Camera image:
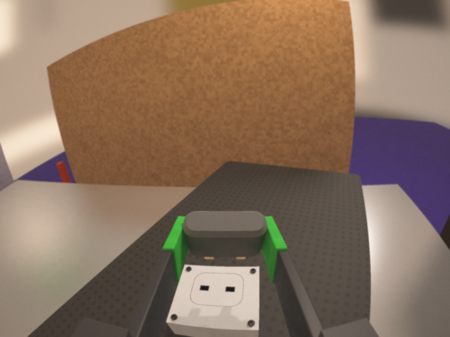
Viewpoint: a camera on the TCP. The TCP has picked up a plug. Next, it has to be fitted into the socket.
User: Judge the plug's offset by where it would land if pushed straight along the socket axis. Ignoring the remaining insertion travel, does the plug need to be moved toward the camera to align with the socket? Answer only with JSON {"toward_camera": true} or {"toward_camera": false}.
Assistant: {"toward_camera": false}
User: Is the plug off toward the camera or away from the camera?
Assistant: toward the camera
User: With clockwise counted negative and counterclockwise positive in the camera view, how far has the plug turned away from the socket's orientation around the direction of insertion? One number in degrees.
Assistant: +6°
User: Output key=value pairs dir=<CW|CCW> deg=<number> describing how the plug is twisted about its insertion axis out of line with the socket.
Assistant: dir=CCW deg=6
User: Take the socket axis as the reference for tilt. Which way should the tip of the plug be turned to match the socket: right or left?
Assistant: Right
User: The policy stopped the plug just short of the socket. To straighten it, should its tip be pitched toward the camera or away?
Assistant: Its tip should be pitched toward the camera.
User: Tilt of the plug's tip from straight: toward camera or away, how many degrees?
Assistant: Away, 18°
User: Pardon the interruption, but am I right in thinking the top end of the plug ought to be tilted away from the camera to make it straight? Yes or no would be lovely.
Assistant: Yes
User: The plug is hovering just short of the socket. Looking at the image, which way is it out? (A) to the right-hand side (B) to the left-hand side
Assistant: A
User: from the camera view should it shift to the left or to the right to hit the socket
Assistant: to the left
